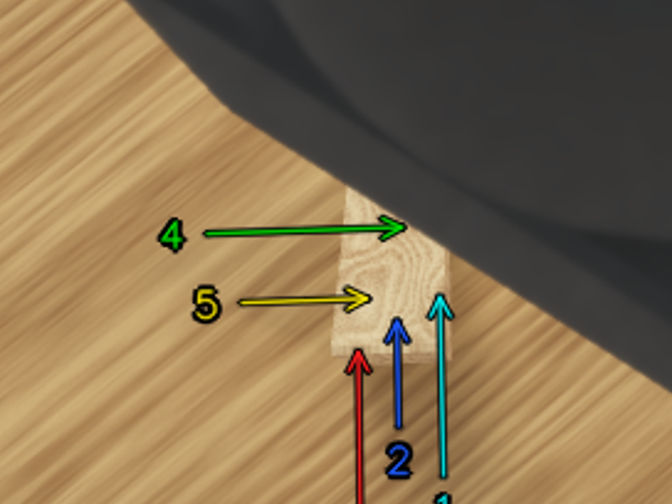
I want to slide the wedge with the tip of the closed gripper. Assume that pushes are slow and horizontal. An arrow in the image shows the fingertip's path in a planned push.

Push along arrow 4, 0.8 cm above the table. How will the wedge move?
It slides, and turns clockwise by about 50° (seen from above).

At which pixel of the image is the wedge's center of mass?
(395, 294)

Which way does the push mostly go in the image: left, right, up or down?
right

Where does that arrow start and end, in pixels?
From (206, 233) to (401, 227)
